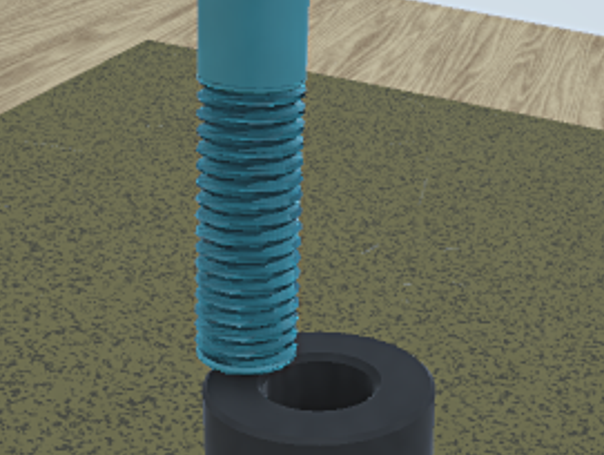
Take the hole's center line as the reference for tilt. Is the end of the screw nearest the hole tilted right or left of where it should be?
left
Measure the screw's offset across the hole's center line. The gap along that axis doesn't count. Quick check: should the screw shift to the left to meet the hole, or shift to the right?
It should shift to the right.
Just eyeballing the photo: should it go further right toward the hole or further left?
It should go further right.
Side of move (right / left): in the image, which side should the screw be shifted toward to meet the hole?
Right
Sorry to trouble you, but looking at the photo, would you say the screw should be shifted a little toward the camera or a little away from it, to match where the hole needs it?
toward
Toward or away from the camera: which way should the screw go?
Toward the camera
